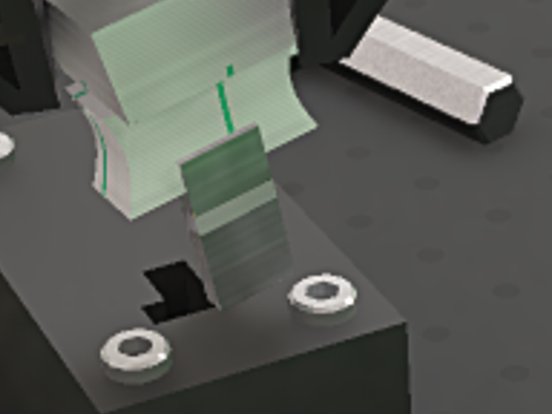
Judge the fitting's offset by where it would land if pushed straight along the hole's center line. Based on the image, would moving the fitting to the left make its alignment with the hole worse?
No

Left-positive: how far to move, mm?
5.1 mm

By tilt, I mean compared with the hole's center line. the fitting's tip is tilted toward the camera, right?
no

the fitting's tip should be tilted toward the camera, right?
yes

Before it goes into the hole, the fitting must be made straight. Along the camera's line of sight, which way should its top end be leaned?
Away from the camera

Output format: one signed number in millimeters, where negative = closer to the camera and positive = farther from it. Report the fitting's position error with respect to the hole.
-5.2

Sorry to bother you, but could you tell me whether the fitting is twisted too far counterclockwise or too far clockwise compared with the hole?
Counterclockwise

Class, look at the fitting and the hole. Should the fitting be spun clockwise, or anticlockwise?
clockwise

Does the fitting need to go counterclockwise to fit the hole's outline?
No

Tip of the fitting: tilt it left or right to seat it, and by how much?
Left by 8.7°
